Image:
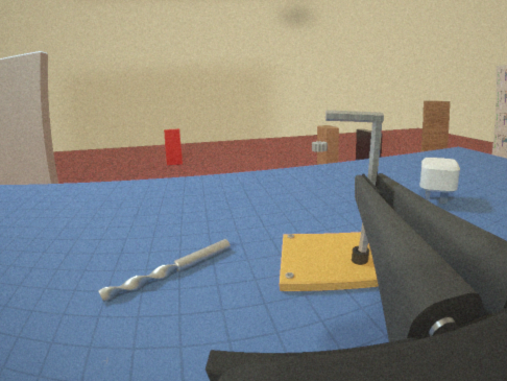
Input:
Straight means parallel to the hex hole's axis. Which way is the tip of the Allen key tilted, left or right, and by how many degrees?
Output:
Left, 2 degrees

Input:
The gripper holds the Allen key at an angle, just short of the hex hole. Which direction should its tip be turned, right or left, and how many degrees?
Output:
Right, 2 degrees

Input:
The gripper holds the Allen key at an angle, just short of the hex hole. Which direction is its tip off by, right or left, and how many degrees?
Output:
Left, 2 degrees

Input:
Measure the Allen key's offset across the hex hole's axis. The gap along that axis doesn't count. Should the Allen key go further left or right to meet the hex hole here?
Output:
left

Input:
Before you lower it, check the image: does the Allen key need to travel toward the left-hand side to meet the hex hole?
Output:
Yes

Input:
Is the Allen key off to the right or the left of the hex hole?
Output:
It's off to the right.

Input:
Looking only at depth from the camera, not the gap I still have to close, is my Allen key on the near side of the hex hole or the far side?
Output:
It's on the near side.

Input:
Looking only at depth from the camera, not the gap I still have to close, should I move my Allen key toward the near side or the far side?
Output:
Toward the far side.

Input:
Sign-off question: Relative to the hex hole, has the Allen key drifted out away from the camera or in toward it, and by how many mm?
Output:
In toward the camera, 3.5 mm
